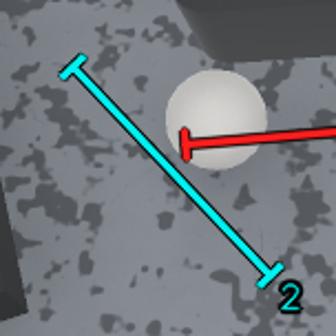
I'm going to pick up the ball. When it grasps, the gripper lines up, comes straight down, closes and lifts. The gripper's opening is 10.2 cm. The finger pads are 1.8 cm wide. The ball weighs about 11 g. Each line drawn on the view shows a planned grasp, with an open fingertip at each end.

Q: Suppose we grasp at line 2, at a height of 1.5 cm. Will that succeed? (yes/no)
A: no
